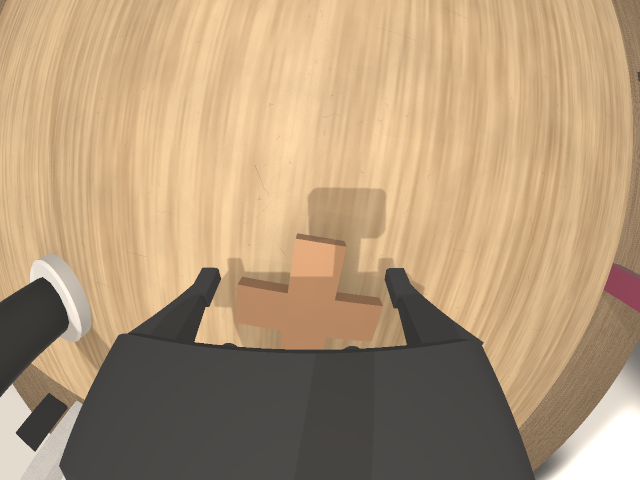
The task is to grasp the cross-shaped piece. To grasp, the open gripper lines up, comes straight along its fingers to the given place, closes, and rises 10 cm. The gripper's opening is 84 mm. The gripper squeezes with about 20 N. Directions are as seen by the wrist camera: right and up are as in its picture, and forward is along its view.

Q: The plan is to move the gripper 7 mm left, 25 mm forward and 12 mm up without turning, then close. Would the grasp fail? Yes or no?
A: No
